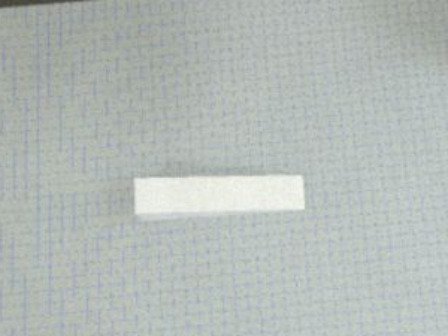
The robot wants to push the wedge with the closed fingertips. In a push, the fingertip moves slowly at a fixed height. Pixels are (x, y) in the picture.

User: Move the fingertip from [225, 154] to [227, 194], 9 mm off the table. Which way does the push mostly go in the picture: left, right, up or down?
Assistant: down

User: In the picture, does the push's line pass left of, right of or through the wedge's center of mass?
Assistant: Right of it

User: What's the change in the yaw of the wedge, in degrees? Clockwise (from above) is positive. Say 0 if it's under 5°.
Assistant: 19
